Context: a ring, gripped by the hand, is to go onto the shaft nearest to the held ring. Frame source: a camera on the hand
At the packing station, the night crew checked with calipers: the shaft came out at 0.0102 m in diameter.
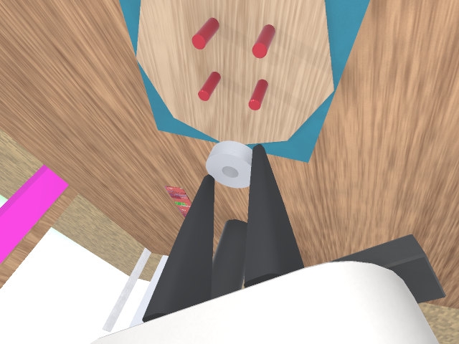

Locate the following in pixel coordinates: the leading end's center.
(235, 159)
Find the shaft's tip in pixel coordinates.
(254, 105)
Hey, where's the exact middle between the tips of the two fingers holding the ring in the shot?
(232, 163)
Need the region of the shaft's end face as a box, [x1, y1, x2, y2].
[248, 101, 259, 110]
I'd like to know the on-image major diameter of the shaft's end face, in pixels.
11
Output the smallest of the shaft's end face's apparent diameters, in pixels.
9
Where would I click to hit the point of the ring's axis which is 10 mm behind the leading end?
(230, 170)
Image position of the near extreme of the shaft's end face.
(255, 101)
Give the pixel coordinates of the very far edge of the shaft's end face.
(252, 109)
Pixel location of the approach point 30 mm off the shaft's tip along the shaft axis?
(244, 129)
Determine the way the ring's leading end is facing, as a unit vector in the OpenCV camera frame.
[0.29, -0.75, 0.60]
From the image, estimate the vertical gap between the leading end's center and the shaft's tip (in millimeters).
61.1
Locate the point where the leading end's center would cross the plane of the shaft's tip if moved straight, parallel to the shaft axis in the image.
(256, 104)
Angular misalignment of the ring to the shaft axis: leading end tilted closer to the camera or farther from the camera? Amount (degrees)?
0 degrees
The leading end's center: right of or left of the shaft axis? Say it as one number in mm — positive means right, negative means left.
+1.2
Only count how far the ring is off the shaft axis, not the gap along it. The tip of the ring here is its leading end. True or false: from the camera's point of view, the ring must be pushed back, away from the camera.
True
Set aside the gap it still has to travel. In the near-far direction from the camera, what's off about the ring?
It's too near the camera.
